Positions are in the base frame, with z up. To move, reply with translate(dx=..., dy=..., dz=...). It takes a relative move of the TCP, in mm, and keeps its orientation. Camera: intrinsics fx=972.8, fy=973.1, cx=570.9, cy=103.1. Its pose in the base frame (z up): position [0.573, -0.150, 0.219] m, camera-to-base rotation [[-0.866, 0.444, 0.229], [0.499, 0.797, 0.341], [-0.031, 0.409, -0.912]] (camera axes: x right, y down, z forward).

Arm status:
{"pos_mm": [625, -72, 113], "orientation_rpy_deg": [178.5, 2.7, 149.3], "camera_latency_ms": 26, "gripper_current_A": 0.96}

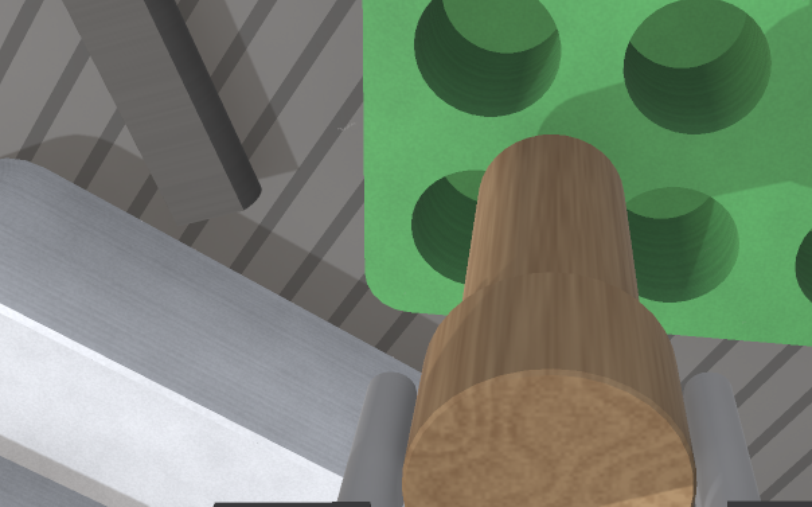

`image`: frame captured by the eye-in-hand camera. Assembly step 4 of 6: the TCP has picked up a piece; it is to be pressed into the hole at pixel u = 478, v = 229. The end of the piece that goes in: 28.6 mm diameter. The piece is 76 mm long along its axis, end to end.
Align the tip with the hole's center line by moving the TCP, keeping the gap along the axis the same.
translate(dx=22, dy=5, dz=0)

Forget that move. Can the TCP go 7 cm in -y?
translate(dx=0, dy=-70, dz=0)
